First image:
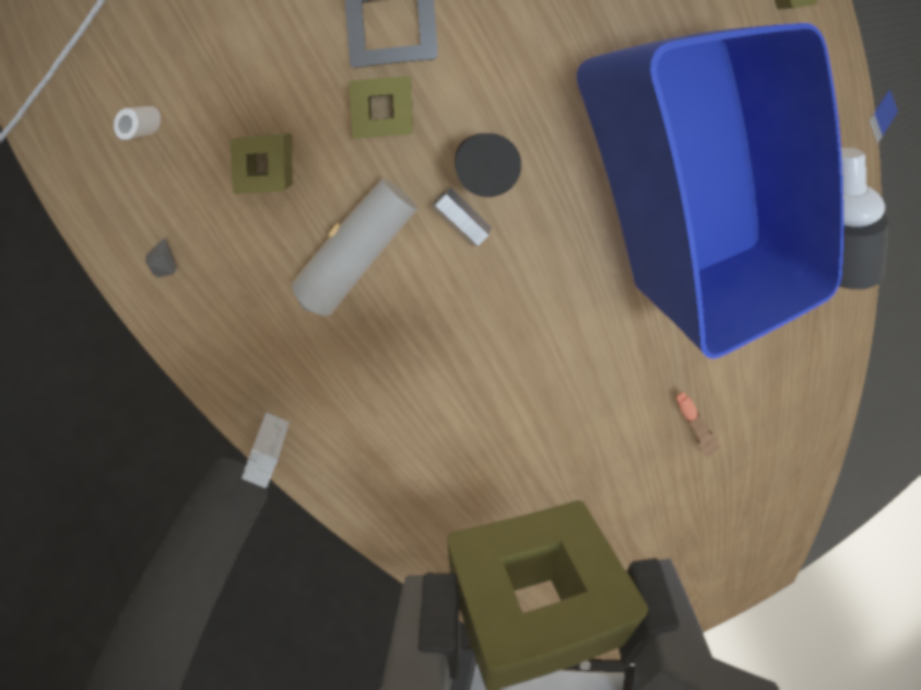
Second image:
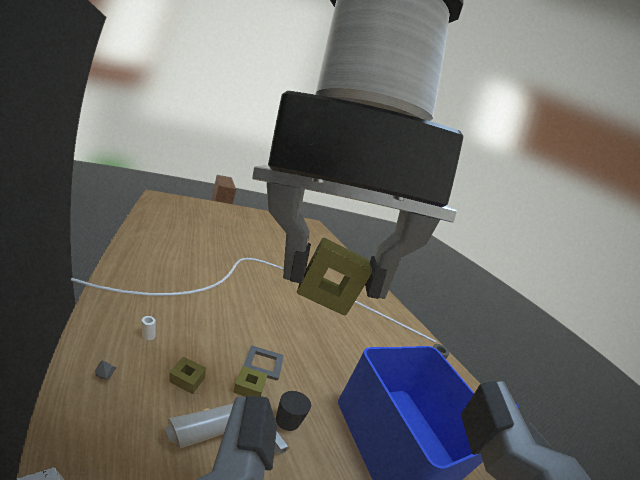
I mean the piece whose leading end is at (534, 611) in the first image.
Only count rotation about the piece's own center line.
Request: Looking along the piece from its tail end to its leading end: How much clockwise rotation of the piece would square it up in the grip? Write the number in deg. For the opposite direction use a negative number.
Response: +15
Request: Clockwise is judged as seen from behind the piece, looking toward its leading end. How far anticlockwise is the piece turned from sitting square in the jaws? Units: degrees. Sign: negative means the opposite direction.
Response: +15
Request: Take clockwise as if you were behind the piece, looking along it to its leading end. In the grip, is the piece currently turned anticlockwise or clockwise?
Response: anticlockwise
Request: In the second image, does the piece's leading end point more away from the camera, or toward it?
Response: toward
